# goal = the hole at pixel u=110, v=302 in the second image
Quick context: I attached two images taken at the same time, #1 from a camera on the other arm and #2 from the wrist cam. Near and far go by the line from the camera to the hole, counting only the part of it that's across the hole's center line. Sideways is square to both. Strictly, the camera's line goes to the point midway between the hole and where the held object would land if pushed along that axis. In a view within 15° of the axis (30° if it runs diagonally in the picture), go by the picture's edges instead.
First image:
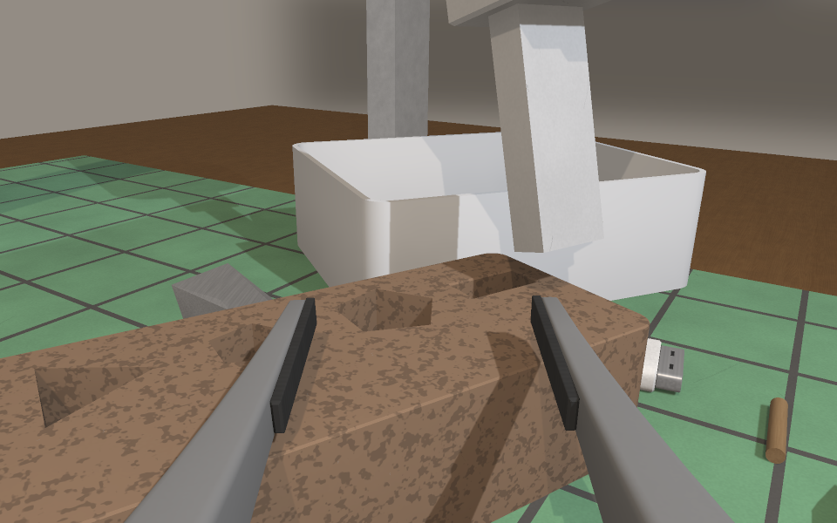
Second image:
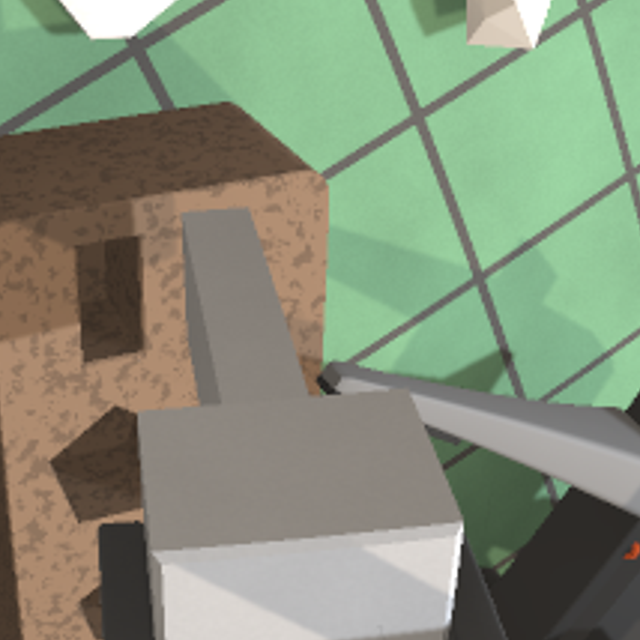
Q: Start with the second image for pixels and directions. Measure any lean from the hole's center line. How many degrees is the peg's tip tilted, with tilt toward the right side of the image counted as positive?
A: 13°
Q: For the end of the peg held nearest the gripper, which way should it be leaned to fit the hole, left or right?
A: right
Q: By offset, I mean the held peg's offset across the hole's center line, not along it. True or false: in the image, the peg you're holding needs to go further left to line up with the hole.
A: True
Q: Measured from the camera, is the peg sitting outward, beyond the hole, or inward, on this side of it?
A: Inward
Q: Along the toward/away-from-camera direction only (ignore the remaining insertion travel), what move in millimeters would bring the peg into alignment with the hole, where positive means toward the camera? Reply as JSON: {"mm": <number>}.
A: {"mm": -1.1}
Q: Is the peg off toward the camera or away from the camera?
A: toward the camera
